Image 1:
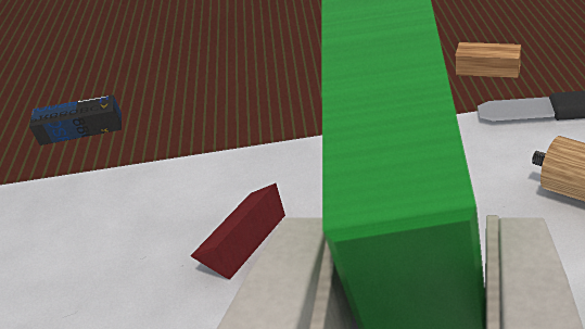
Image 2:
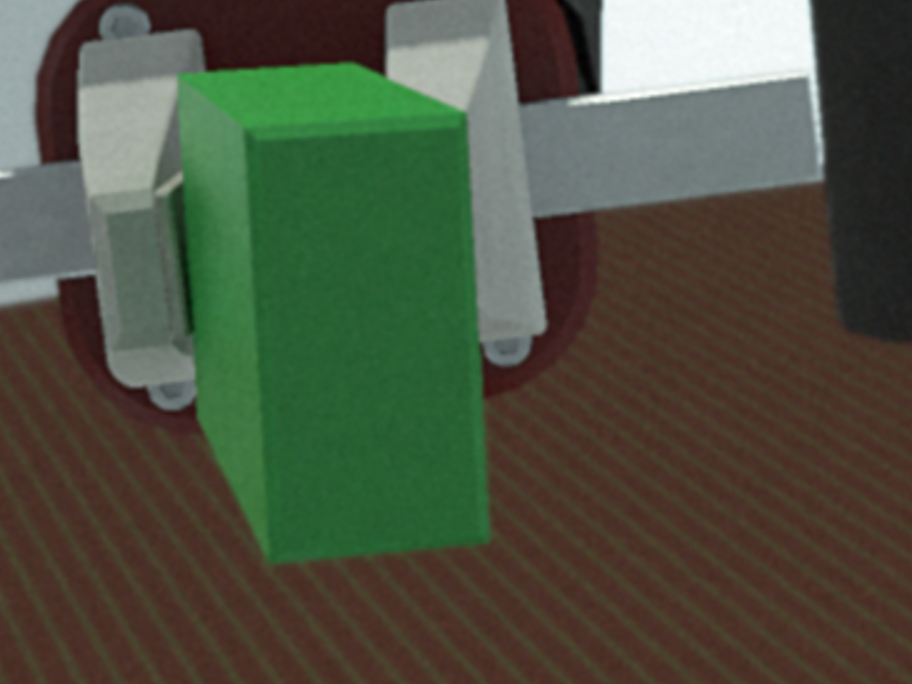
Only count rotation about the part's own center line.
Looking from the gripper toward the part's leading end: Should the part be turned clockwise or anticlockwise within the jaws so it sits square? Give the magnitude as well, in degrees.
Clockwise, 4°
